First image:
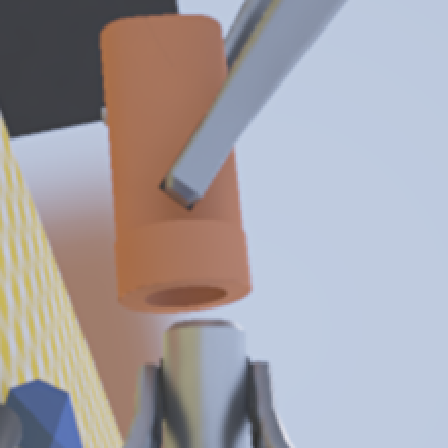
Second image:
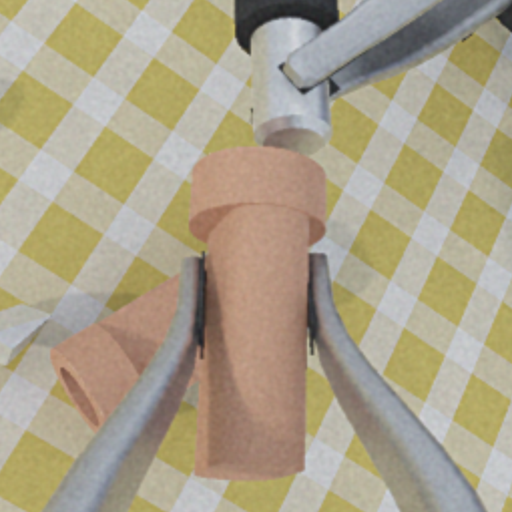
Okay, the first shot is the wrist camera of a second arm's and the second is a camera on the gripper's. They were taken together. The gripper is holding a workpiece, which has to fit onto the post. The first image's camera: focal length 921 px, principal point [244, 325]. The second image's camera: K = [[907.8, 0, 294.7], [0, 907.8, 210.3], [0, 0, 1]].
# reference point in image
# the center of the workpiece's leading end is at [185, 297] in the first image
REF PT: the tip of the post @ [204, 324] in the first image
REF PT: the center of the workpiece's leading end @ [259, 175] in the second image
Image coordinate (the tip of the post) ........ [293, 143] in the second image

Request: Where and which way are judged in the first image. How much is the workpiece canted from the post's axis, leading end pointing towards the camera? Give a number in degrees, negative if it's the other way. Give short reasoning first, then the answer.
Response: Leading end at [185, 297]
50 mm back along its center line: [166, 87]
If it were straight, that would be at [182, 82]
The difference has a component of 4.1 px farther from the camera
At about 1.87 px/mm, that's 4.1 / 1.87 = 2.2 mm
Its rear end leans asin(2.2 / 50) = 3° that way, so its leading end points closer to the camera
So: +3
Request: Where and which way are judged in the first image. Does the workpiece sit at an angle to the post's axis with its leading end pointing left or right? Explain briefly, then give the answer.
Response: Leading end at [185, 297]
50 mm back along its center line: [166, 87]
If it were straight, that would be at [182, 82]
The difference has a component of 16.2 px left
At about 4.37 px/mm, that's 16.2 / 4.37 = 3.7 mm
Its rear end leans asin(3.7 / 50) = 4° that way, so its leading end points right
So: Right
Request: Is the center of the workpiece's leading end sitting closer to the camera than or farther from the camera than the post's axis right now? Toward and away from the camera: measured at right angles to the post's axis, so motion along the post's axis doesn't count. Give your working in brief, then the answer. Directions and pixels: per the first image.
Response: The first image: leading end at [185, 297], post at [204, 324]
The second image: leading end at [259, 175], post at [293, 143]
Let g be the gap along the axis, d the offset away from the first image's camera, and s the offset to the right in the first image
s ≈ -3.8 mm
In the first image it looks 5.9 mm out along the axis: 0.99 g - 0.17 d = 5.9
In the second image it looks -7.9 mm across the axis (right is positive): -0.92 d + 0.38 s = -7.9
Solving: g = 7.2 mm, d = 7.0 mm
So: Farther
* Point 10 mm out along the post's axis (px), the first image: [203, 277]
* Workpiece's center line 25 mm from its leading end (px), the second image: [255, 284]
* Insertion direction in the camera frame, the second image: [-0.05, -0.90, 0.44]
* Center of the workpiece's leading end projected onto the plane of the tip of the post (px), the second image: [258, 147]
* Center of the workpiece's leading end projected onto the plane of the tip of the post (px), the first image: [186, 329]
